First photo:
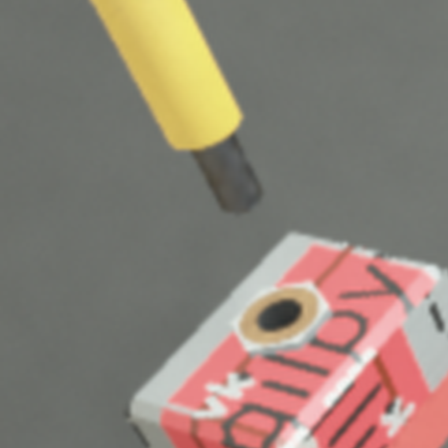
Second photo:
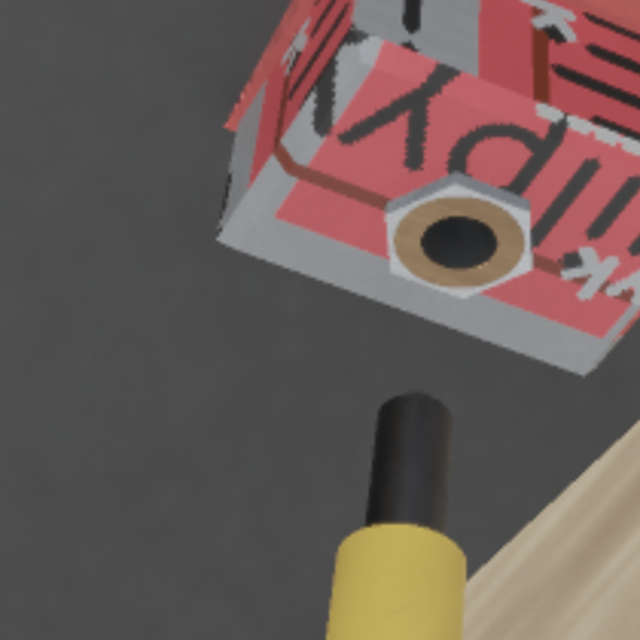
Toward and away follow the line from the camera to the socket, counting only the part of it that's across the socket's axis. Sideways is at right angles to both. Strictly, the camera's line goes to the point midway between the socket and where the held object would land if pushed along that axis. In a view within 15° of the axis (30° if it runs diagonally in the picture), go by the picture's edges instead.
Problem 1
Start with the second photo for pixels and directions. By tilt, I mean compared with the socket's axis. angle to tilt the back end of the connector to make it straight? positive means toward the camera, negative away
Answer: +2°
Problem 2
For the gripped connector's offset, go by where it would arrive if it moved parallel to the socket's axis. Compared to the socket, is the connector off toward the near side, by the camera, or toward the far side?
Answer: Toward the near side, 1 mm.
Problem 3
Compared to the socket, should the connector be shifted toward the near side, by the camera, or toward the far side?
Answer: Toward the far side, 1 mm.
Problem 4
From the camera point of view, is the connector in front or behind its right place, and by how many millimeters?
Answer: In front, 1 mm
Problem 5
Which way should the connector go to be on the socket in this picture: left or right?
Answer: right
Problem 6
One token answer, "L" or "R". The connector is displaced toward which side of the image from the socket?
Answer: L
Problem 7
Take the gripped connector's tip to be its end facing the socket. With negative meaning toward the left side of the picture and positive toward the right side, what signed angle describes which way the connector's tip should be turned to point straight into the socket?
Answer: -2°
